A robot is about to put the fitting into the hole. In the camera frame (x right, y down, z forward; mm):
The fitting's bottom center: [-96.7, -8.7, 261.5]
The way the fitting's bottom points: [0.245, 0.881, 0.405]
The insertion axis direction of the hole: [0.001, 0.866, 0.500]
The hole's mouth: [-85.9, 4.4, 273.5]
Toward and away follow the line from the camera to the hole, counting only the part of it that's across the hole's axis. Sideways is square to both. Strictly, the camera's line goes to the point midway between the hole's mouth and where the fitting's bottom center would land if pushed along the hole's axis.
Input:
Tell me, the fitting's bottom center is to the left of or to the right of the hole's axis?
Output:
Left
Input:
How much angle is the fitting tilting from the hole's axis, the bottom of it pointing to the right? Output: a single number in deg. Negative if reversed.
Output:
11
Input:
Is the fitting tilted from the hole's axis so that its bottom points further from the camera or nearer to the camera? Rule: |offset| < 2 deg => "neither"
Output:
Nearer
